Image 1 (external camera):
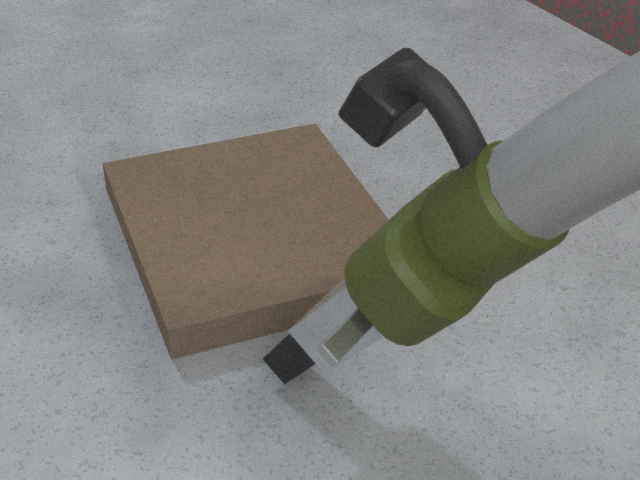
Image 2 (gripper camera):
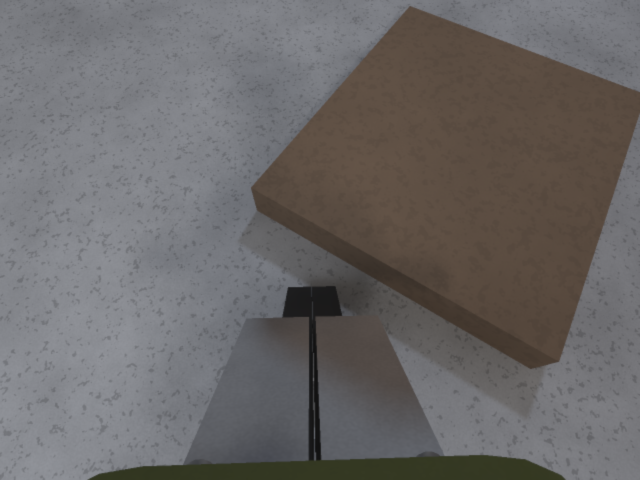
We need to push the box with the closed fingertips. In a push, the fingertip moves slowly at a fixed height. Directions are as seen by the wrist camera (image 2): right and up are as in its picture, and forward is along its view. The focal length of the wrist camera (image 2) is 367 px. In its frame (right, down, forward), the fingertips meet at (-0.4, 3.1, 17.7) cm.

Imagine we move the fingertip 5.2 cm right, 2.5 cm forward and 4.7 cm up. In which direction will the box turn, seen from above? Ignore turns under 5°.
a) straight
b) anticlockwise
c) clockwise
a

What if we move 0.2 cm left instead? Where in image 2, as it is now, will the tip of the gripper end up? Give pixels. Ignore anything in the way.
(307, 304)

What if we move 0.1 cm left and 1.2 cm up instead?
(309, 279)

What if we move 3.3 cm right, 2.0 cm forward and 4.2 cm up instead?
(373, 220)
